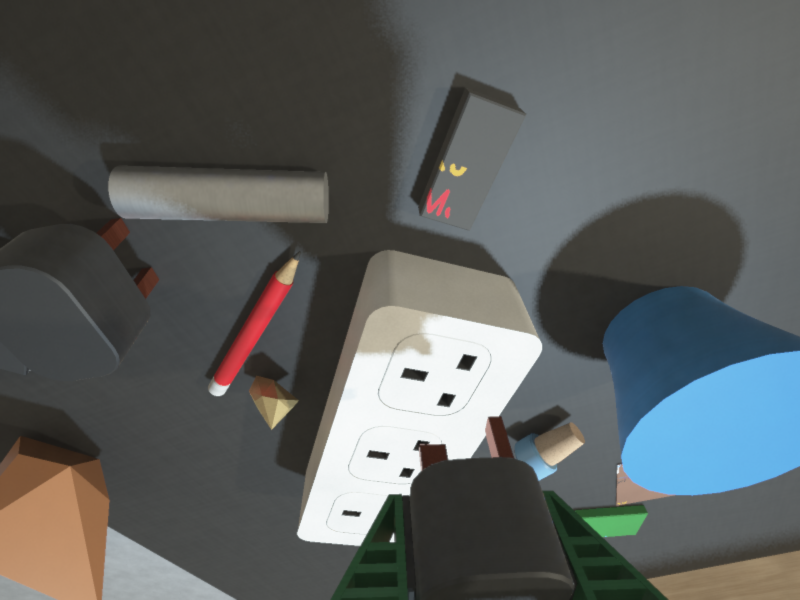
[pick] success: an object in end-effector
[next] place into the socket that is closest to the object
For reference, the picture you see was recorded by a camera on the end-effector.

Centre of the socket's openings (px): [433, 378]
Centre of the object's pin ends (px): [456, 446]
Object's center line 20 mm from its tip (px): [468, 510]
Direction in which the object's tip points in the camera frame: [-0.06, -0.59, 0.81]
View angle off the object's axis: 56°
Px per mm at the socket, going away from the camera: 1.8
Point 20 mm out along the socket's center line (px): [439, 421]
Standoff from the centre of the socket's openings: 0.0364 m
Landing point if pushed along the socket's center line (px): [442, 360]
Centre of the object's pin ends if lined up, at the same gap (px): [445, 463]
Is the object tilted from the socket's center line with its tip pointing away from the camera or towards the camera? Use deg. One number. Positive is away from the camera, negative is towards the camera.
+1
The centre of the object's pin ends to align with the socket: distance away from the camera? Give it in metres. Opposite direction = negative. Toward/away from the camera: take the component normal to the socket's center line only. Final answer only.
+0.0087
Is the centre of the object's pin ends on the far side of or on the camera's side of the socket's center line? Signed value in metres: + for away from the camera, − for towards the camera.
-0.0087
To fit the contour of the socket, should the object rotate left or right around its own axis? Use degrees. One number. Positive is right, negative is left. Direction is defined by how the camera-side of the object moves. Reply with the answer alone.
+15
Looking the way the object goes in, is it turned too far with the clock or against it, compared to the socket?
Against it
